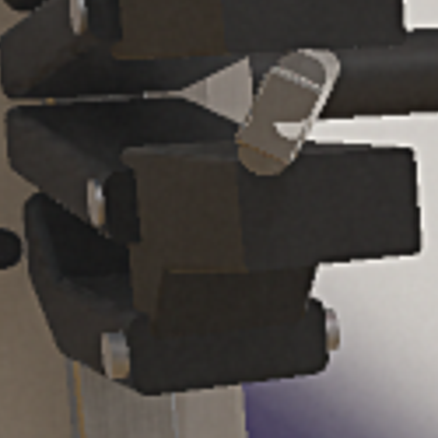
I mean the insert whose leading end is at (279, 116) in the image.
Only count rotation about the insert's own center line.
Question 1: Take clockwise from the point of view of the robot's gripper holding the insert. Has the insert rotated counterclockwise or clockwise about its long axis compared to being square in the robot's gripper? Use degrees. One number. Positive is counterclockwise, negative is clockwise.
28.9
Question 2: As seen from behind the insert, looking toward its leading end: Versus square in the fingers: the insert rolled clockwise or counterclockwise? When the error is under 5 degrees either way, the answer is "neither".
Counterclockwise
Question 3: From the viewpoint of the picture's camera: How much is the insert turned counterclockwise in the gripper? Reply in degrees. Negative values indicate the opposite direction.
-28.9
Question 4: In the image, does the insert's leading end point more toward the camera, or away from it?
Toward
